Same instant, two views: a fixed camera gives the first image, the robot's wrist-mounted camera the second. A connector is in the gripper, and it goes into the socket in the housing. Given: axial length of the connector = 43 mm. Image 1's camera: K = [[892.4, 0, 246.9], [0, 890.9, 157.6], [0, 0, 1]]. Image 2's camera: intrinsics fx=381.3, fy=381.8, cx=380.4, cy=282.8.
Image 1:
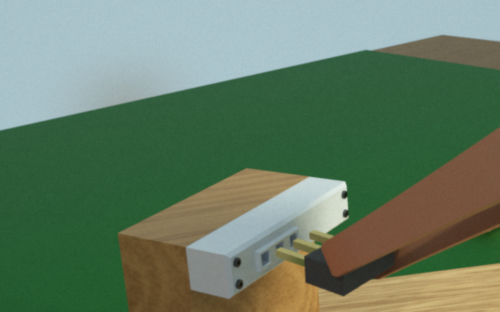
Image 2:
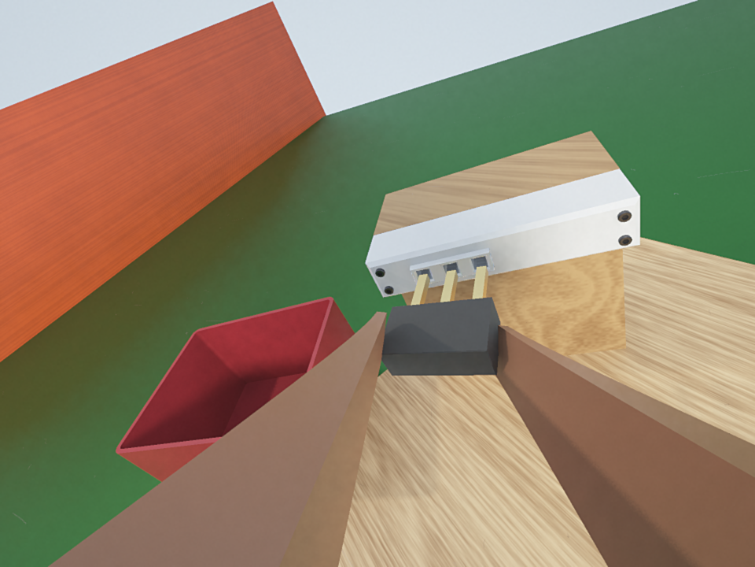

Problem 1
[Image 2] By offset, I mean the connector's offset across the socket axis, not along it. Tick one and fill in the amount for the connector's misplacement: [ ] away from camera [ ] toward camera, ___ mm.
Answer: Toward camera, 4.2 mm

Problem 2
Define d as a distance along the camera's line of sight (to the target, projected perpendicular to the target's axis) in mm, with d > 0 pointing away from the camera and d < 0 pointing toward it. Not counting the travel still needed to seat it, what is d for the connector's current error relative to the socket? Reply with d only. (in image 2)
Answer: -4.2

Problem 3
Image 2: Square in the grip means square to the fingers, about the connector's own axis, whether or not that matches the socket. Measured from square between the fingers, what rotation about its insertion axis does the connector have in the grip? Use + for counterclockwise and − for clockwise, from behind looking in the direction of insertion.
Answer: 27°

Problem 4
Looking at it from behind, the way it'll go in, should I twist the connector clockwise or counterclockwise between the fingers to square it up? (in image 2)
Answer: clockwise

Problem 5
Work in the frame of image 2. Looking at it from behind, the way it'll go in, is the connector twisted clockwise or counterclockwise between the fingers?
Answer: counterclockwise

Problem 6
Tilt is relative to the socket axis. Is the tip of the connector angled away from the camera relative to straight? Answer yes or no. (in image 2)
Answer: no

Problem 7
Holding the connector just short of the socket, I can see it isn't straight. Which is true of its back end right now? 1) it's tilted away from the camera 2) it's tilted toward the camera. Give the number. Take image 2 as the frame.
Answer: 1

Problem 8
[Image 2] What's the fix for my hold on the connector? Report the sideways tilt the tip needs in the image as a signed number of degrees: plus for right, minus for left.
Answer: -7°

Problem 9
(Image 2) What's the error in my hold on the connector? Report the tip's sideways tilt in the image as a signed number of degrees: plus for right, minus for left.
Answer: 7°
